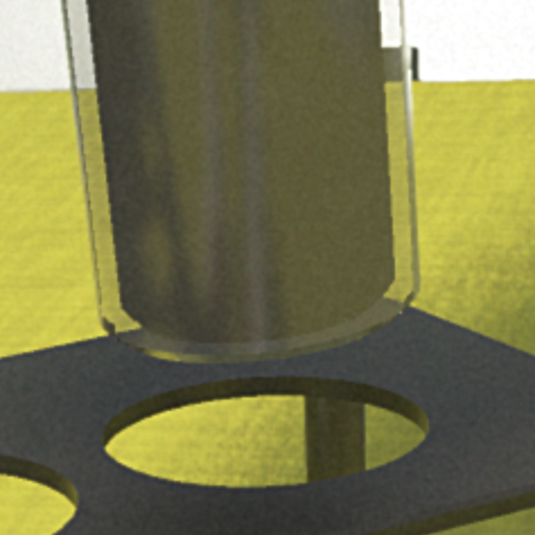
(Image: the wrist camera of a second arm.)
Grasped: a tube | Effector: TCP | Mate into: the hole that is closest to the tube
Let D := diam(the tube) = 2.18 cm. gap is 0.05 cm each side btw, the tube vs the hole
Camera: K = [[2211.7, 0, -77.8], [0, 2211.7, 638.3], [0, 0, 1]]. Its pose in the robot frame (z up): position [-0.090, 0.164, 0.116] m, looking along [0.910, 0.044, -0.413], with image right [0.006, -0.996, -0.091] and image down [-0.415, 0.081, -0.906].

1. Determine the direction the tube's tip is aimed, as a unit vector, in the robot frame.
[0.04, -0.06, -1.00]
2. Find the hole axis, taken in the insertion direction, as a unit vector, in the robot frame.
[0.00, 0.00, -1.00]
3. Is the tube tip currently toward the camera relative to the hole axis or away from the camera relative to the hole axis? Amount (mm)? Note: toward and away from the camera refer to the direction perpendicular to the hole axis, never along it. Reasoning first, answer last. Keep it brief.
Tip at [258, 311], hole at [263, 427]
Gap along the axis ≈ 8.7 mm
Pushed straight in, it lands at [261, 431]
Its miss has a component of 4.0 px toward the camera
Scale that way ≈ 4.83 px/mm
Offset = 4.0 / 4.83 = 0.8 mm
So: 0.8 mm toward
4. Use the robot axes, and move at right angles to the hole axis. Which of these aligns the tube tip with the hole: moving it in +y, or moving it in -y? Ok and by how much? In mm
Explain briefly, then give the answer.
Move right ≈ 0.1 mm, along [-0.12, -0.99, 0.00]
Move away from the camera ≈ 0.8 mm, along [0.99, -0.12, 0.00]
y: 0.1 × -0.99 + 0.8 × -0.12 = -0.2 mm
So: 0.2 mm -y
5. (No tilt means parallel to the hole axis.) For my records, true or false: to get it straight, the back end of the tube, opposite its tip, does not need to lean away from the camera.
False
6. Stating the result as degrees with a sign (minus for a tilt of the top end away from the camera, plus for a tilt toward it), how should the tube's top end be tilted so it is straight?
-2°
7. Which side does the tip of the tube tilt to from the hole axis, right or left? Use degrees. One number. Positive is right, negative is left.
3
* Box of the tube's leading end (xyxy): [115, 264, 404, 362]
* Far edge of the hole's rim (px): [261, 376]
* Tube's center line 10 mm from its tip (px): [246, 167]
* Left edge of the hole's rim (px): [101, 434]
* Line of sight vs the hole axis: 70°
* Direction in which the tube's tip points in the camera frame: [0.15, 0.88, 0.44]
